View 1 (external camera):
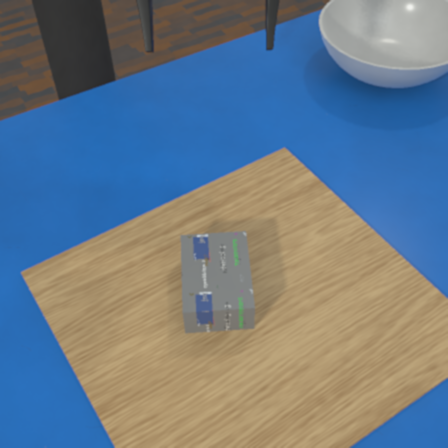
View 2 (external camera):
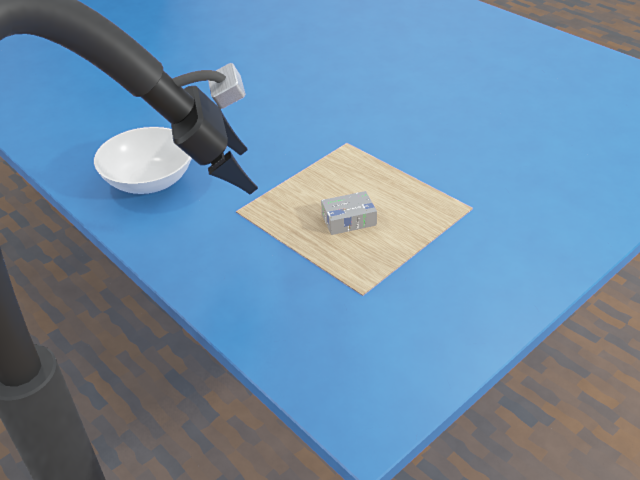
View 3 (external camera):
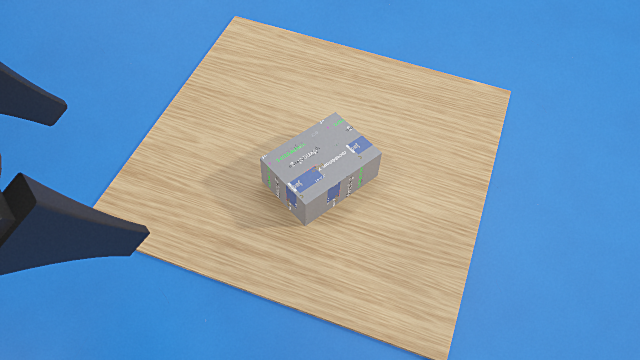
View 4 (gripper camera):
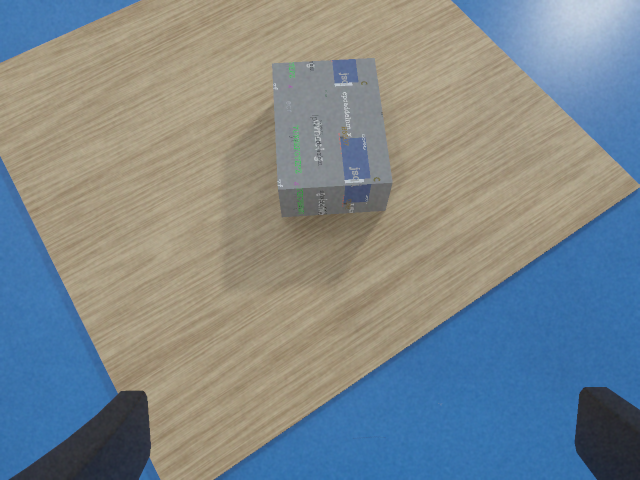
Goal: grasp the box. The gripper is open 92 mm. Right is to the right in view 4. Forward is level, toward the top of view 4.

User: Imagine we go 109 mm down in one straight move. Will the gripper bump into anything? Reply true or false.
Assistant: false
